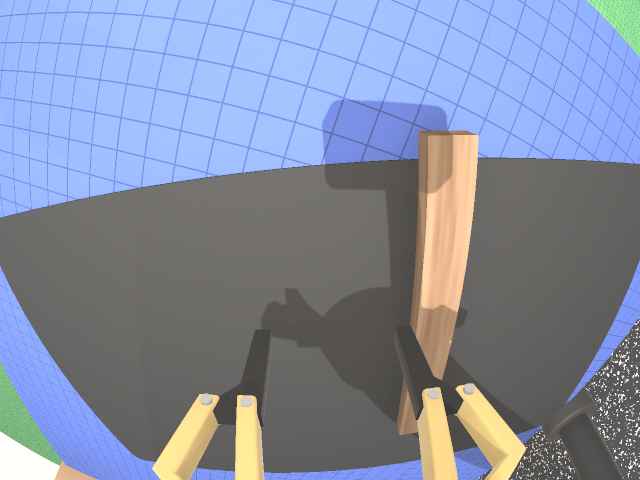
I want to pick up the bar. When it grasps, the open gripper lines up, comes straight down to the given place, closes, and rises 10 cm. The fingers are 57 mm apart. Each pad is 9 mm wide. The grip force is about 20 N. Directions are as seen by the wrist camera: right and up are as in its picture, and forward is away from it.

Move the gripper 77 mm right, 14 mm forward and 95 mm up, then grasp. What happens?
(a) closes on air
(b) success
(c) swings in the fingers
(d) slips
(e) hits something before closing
e
